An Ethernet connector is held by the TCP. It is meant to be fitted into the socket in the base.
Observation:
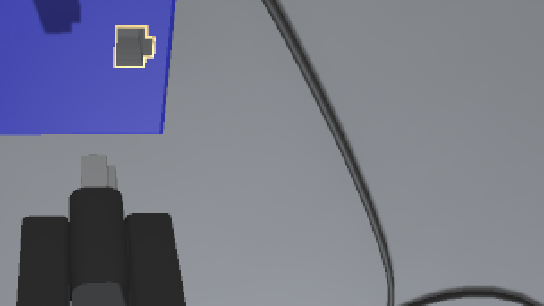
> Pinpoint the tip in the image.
(93, 172)
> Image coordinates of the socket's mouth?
(130, 47)
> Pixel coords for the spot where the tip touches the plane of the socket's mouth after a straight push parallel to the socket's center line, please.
(91, 111)
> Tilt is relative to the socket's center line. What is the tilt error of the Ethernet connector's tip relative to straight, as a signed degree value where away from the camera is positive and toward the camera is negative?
+5°
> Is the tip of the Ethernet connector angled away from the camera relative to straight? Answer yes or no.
yes
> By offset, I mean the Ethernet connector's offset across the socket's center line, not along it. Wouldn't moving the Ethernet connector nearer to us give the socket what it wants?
Yes
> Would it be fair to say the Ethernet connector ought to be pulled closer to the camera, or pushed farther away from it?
pulled
